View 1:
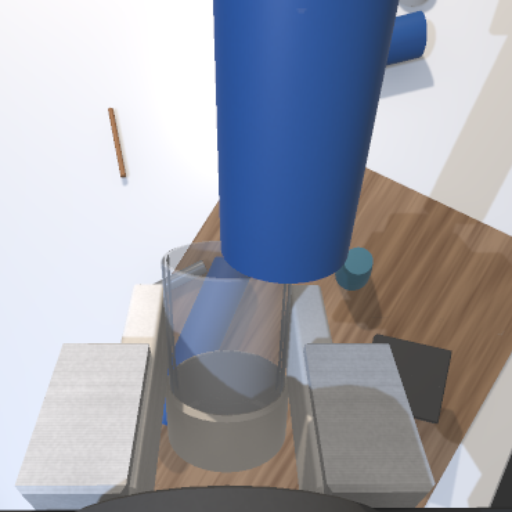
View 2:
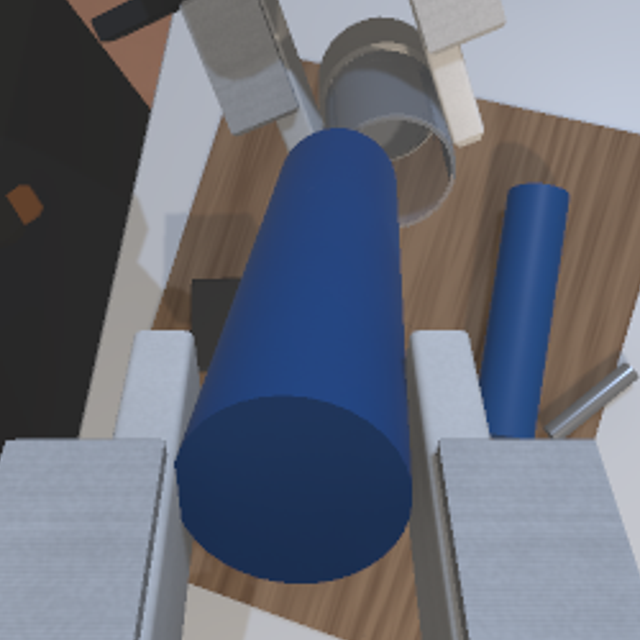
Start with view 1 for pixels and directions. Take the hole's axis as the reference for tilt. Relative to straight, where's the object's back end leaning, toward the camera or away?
It's leaning toward the camera.
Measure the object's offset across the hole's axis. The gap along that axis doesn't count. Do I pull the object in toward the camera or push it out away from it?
Push it out away from the camera, 3 mm.
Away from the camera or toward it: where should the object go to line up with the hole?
Away from it
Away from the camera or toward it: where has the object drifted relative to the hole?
Toward it
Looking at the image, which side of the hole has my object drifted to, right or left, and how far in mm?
Right, 13 mm
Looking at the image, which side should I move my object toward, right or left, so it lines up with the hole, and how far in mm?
Left, 13 mm
